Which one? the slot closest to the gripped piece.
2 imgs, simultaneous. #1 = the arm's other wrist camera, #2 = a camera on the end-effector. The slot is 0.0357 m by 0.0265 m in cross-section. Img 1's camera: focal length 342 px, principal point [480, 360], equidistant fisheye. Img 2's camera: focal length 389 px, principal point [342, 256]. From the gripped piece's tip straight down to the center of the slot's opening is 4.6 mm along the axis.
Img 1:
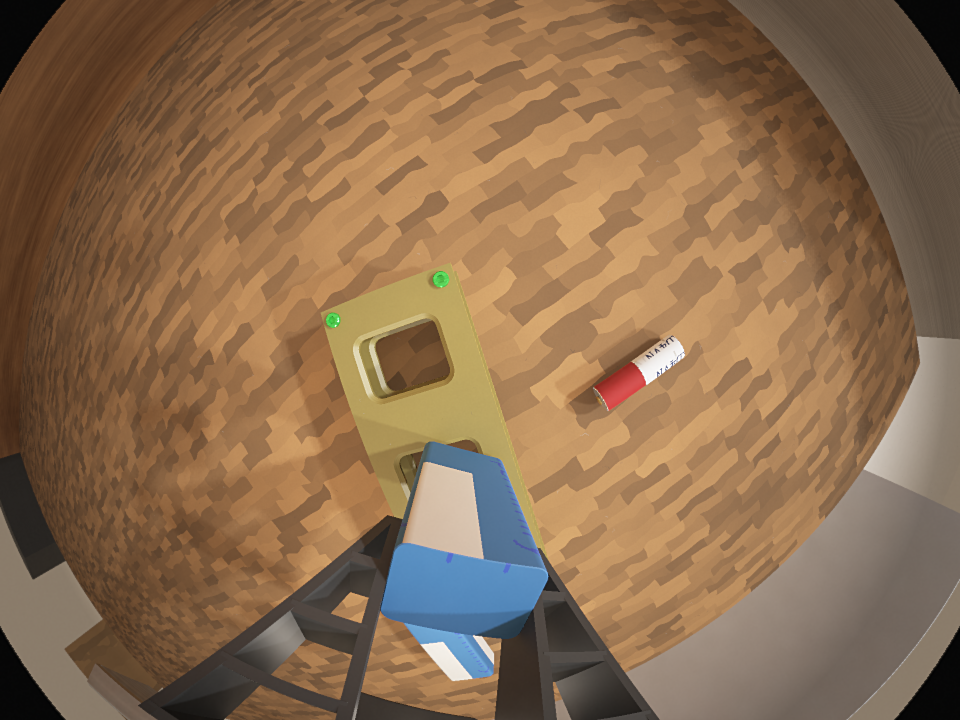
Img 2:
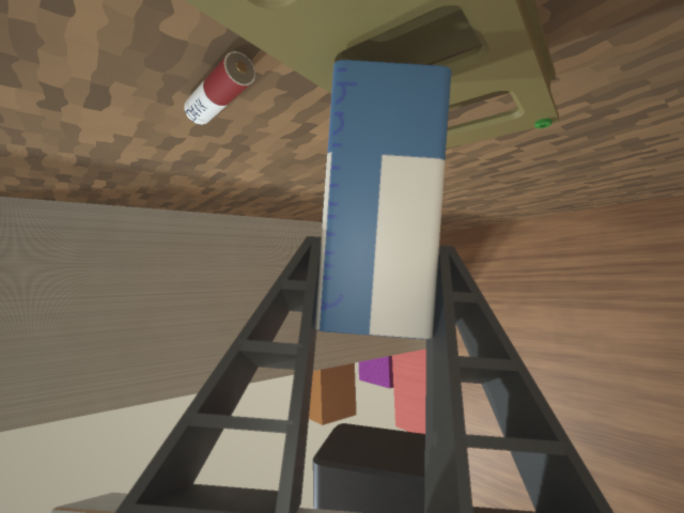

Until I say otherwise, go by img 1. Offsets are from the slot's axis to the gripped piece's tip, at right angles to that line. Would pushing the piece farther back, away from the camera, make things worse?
No
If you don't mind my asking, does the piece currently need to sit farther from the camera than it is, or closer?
farther
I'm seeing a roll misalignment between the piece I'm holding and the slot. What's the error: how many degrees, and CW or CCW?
34.0° CW
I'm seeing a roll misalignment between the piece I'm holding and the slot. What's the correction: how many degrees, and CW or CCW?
34.0° CCW
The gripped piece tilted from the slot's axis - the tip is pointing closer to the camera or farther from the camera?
Farther
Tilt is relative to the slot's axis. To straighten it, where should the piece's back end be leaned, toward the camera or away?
It should be leaned away from the camera.
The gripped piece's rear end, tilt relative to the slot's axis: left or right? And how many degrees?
6.0° right
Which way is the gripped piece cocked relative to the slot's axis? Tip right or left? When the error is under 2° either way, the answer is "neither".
Left
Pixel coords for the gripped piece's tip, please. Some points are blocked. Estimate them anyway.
[458, 476]
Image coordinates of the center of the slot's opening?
[443, 476]
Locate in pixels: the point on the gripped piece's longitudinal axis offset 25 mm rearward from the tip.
[458, 502]
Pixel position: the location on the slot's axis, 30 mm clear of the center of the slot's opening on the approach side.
[429, 510]
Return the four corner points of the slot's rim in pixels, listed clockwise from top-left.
[395, 459], [472, 438], [491, 492], [416, 510]
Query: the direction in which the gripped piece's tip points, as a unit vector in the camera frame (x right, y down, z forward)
[-0.07, -0.04, 1.00]
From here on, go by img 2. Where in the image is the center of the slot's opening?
[411, 57]
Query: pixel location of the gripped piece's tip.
[389, 81]
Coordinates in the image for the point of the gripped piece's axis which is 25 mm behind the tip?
[383, 163]
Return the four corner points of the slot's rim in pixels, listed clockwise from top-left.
[335, 59], [456, 5], [486, 56], [379, 93]
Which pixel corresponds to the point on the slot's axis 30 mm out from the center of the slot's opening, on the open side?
[416, 158]
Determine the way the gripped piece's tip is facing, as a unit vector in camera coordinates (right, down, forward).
[0.07, -1.00, -0.01]
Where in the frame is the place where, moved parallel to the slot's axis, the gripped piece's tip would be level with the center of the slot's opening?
[388, 67]
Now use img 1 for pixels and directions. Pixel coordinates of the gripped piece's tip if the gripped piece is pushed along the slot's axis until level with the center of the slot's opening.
[459, 471]
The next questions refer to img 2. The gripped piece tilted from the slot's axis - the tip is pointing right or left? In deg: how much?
6.7° right
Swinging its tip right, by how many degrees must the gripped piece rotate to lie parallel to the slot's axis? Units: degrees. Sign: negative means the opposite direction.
-6.7
